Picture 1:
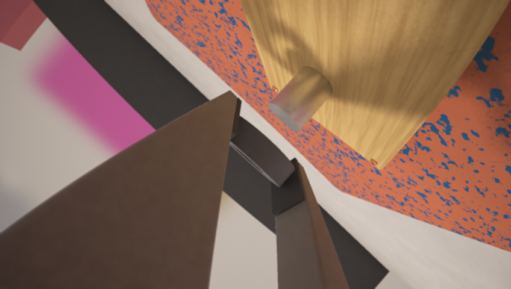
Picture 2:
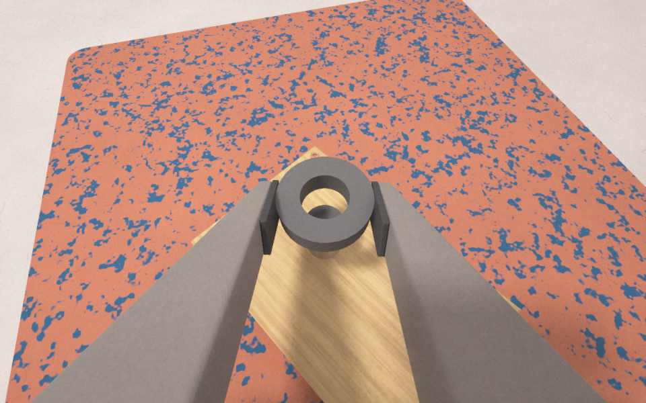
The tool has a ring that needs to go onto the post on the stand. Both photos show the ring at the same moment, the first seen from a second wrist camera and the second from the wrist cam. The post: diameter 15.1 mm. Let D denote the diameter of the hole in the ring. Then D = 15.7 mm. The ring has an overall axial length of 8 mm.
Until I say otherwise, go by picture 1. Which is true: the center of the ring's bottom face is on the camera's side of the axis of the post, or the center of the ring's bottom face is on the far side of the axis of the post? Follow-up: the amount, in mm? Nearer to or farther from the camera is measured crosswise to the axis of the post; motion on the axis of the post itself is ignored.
0 mm

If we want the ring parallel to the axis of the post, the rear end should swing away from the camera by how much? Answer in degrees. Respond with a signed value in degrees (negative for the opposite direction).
0
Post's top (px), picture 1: (283, 117)
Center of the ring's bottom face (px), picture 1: (262, 141)
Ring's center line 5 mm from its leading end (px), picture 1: (253, 151)
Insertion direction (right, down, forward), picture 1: [0.67, -0.74, 0.09]
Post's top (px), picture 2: (324, 222)
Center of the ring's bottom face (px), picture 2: (324, 208)
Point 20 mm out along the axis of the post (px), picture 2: (325, 195)
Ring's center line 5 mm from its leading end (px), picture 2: (324, 201)
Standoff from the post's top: 12 mm
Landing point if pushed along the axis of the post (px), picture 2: (324, 223)
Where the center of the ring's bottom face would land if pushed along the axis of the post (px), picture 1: (283, 117)

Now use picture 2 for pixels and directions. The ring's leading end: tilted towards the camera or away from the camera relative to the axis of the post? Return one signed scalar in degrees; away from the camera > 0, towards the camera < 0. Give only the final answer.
0

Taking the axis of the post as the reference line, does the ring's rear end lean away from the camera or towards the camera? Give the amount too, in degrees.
0°
